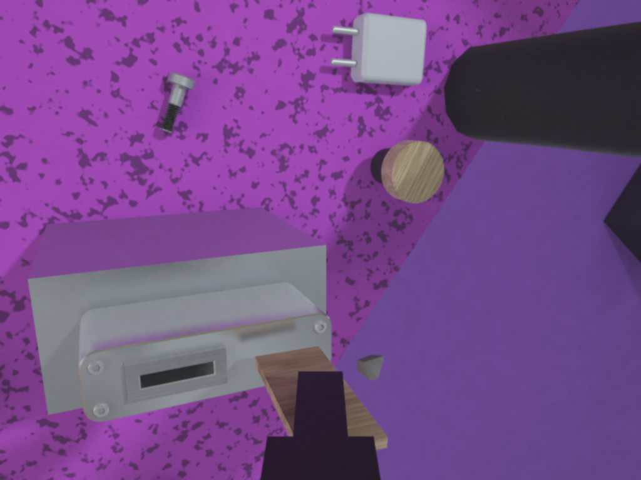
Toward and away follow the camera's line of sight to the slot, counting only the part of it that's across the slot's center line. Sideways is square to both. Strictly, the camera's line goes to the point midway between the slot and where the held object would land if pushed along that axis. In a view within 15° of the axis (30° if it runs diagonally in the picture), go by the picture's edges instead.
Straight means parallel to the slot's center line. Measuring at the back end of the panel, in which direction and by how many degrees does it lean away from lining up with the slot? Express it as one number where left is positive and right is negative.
+3.9°

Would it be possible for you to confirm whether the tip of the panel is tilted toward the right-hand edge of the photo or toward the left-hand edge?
It is tilted toward the right-hand edge.

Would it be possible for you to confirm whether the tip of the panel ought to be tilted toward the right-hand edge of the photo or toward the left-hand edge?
It ought to be tilted toward the left-hand edge.

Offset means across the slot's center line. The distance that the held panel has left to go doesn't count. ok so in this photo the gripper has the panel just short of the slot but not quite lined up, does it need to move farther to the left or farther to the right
farther to the left

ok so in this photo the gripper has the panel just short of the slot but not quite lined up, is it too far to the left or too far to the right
too far to the right
